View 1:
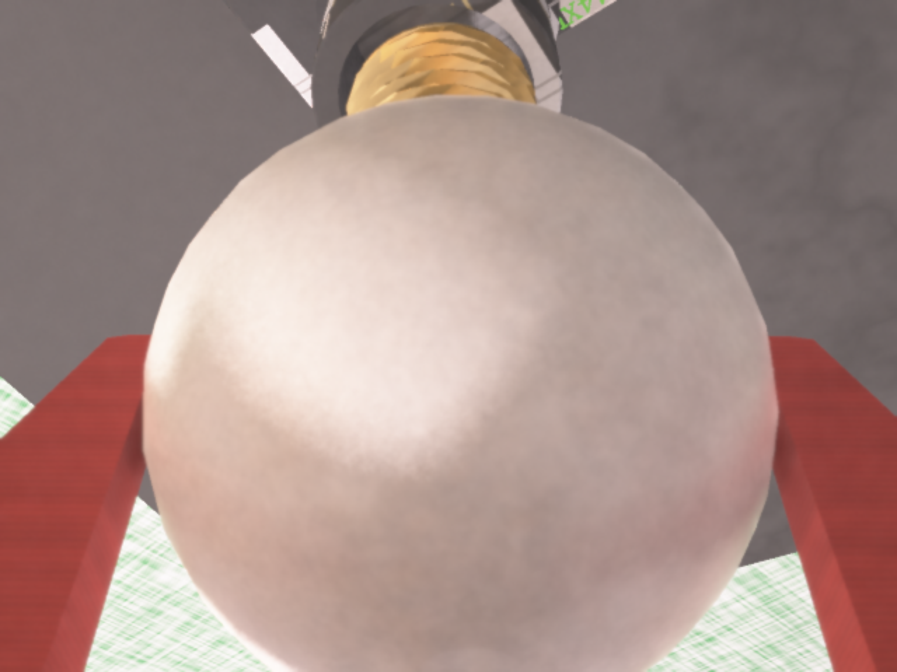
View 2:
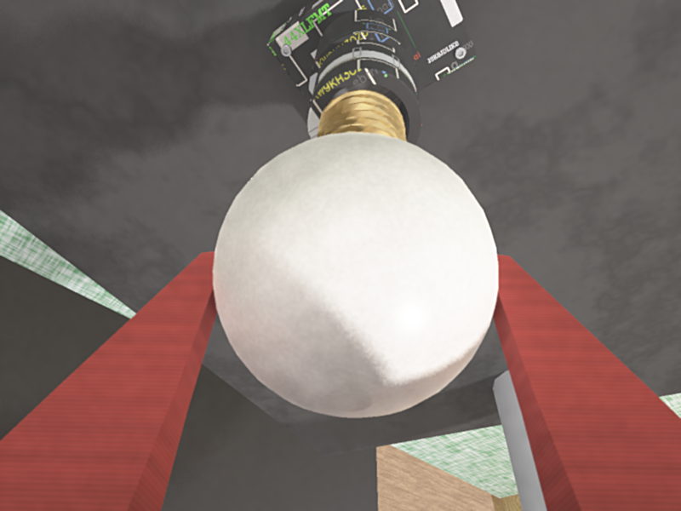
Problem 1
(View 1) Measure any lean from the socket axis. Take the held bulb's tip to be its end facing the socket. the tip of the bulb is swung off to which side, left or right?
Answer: left
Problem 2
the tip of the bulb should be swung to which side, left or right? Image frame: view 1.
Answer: right
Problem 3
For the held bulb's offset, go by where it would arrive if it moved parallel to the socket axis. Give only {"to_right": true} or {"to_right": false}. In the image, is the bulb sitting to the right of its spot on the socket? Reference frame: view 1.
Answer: {"to_right": true}
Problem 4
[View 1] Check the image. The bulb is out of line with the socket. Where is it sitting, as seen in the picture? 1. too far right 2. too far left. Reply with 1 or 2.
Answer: 1
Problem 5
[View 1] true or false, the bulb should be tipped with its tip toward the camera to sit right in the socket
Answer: true
